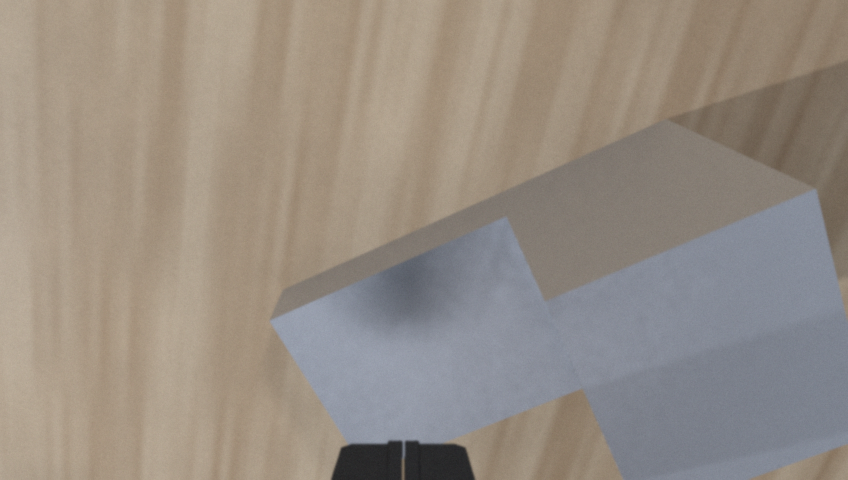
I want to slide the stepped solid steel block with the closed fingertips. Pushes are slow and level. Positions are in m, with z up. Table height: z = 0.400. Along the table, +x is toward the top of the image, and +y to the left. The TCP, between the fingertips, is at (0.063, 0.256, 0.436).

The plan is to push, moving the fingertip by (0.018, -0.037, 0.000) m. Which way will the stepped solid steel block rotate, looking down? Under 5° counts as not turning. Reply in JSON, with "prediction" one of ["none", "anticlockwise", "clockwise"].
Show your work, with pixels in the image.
The push goes from (403, 464) to (693, 349).
In the image, it goes mostly right.
The center of mass is at (582, 308). Projected to the push's height, it's at (621, 379).
The push's line passes through the center of mass.
Pushing right, through the center of mass, slides it with almost no turn.
Answer: {"prediction": "none"}

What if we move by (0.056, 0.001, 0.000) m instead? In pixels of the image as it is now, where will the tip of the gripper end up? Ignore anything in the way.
(384, 31)

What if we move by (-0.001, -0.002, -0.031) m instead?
(414, 349)

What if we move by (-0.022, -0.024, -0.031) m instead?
(526, 443)

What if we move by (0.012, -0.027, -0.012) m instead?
(582, 339)
